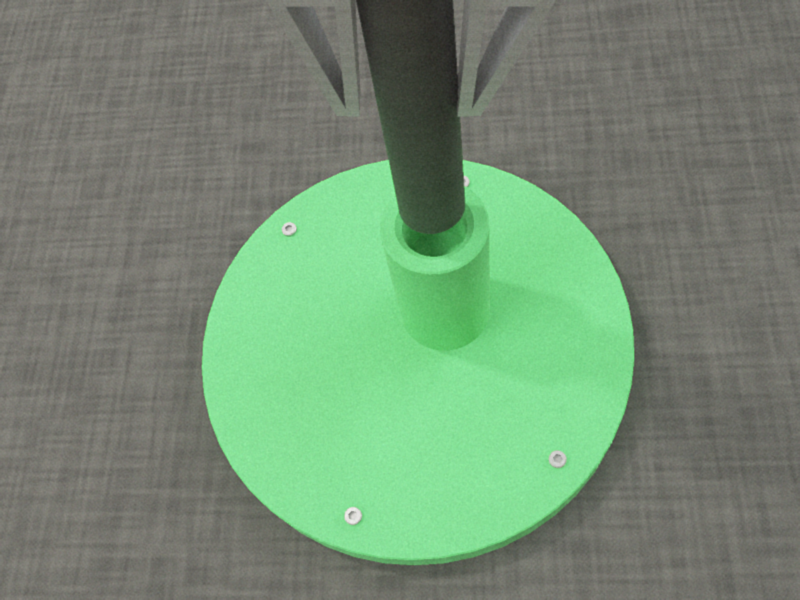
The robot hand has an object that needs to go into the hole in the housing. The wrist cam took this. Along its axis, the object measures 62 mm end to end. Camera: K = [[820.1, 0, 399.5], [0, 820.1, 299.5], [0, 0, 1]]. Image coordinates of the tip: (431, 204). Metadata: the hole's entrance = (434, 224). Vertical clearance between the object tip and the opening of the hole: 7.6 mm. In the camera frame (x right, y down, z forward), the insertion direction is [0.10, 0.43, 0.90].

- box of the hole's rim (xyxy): [401, 196, 467, 253]
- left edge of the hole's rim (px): (401, 228)
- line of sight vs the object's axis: 32°
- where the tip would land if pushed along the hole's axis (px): (434, 224)
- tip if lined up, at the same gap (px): (431, 204)
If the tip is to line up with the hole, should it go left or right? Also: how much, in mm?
0.0 mm
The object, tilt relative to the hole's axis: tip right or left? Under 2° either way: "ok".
ok
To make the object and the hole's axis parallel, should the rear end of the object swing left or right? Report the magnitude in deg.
0°
